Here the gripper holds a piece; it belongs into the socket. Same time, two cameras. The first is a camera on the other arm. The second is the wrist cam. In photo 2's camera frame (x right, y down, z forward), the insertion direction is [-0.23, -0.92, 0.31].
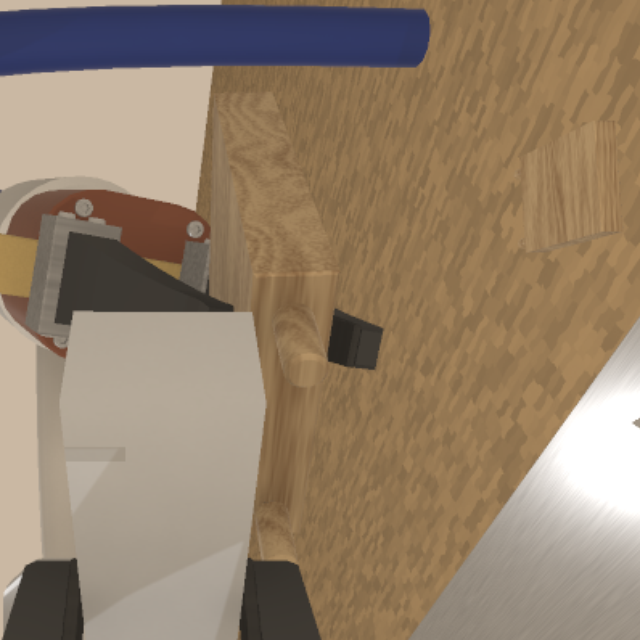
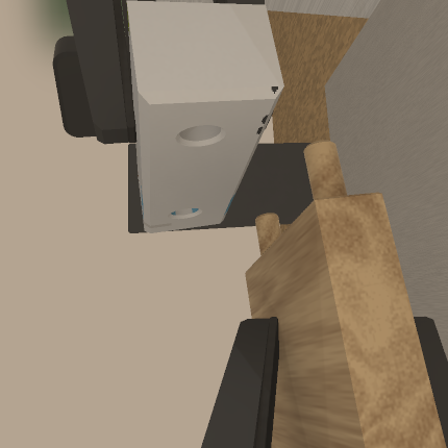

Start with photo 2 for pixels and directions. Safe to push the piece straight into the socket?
Not yet. Shift the piece 19 mm left and 6 mm to the near side. Then push it straight in.
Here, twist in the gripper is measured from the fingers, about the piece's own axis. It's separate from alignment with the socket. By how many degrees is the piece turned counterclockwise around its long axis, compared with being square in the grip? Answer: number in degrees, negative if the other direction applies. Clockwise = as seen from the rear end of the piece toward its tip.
-21
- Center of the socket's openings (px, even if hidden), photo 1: [154, 506]
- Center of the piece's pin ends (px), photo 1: [292, 482]
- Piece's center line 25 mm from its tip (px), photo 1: [268, 368]
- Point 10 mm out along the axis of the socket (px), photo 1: [155, 453]
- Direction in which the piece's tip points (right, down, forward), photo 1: [0.04, 0.61, -0.79]
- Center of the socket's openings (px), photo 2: [191, 182]
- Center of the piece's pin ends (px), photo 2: [288, 186]
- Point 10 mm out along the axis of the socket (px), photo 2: [199, 230]
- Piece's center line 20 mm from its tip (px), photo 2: [305, 278]
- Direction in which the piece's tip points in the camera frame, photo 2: [-0.21, -0.92, 0.32]
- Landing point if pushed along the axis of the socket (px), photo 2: [285, 175]
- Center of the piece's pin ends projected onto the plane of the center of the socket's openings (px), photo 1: [295, 497]
